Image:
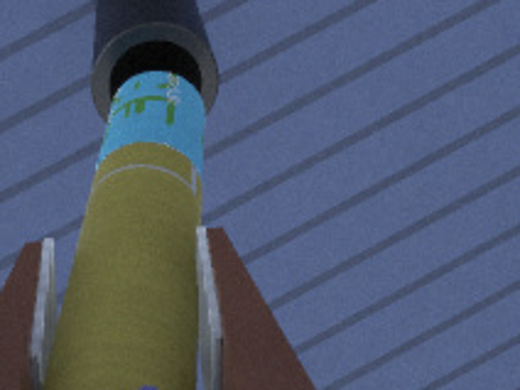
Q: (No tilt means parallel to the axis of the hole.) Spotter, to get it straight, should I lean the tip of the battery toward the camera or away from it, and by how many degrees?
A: Away from the camera, 4.8°
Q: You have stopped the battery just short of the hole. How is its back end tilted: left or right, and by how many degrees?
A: Left, 8.8°
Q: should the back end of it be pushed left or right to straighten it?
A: right
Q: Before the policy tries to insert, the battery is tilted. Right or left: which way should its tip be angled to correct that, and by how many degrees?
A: Left, 8.8 degrees
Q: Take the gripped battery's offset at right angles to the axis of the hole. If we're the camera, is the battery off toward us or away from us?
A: away from us
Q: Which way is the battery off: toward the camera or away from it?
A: Away from the camera, 3 mm.
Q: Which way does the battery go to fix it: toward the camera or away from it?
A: Toward the camera, 3 mm.
